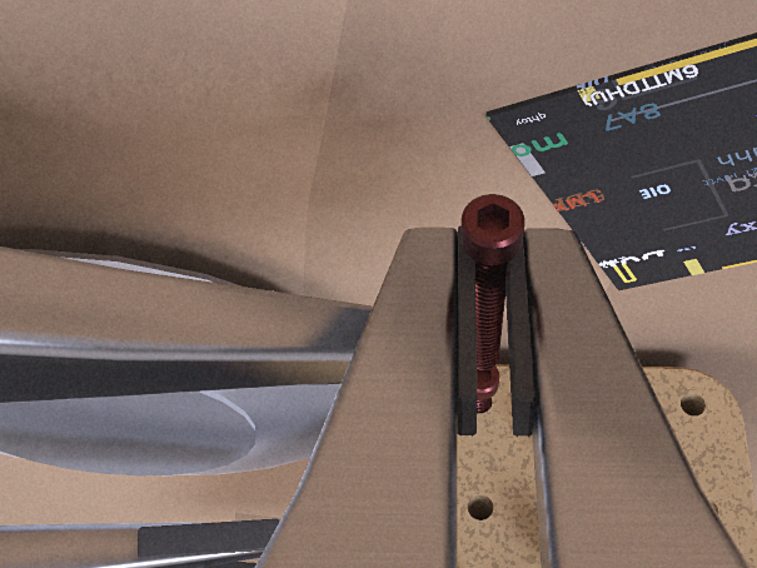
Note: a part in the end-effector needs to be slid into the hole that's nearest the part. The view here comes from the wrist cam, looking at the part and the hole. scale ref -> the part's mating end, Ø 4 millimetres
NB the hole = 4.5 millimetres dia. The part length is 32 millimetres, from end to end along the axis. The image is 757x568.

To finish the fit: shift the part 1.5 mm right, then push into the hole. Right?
Yes. It's already straight, so go ahead.
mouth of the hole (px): [480, 507]
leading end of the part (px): [483, 356]
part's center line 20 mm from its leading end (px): [488, 278]
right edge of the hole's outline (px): [493, 508]
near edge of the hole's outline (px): [479, 520]
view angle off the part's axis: 24.5°
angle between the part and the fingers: 69.2°
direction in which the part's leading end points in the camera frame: [0.00, 0.52, 0.85]
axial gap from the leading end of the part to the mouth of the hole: 62.8 mm
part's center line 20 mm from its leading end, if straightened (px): [488, 278]
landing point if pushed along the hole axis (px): [471, 506]
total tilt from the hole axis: 0.2°
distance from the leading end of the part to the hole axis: 1.5 mm
